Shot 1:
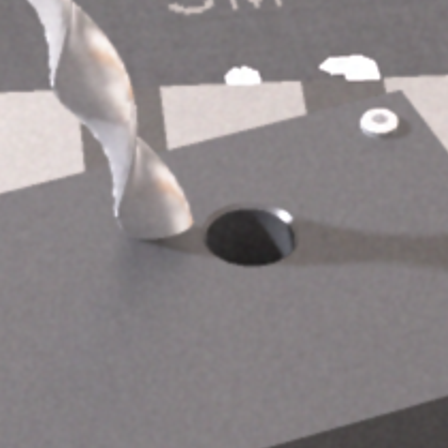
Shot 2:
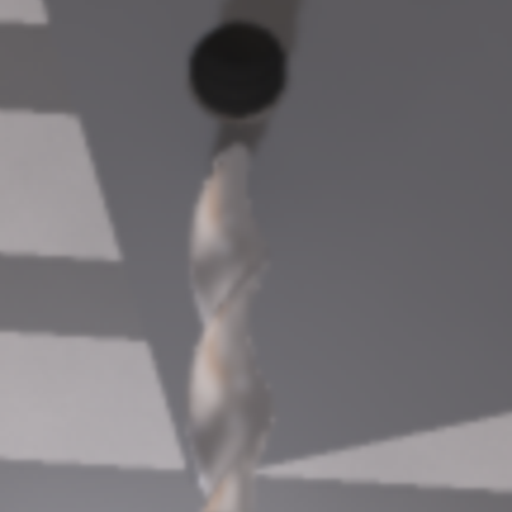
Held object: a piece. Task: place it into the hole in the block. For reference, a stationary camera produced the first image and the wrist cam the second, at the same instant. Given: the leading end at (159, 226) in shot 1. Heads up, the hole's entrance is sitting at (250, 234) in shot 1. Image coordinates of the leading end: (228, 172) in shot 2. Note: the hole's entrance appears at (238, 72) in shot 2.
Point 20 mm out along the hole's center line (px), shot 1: (257, 93)
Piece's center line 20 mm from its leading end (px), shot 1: (99, 101)
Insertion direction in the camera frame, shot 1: [0.01, 0.71, 0.70]
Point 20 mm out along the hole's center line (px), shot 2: (237, 136)
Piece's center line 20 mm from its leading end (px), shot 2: (230, 309)
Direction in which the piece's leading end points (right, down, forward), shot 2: [-0.01, -0.69, 0.72]
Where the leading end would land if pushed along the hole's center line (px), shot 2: (228, 167)
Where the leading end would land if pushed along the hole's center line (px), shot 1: (159, 236)
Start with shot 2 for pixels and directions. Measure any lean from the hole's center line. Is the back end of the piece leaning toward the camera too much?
No
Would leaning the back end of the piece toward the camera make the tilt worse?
No
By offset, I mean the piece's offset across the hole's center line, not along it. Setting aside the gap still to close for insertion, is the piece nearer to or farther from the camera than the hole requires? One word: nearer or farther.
farther
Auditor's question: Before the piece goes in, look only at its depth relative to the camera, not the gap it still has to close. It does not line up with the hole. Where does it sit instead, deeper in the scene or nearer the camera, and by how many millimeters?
Deeper in the scene, 10.3 mm
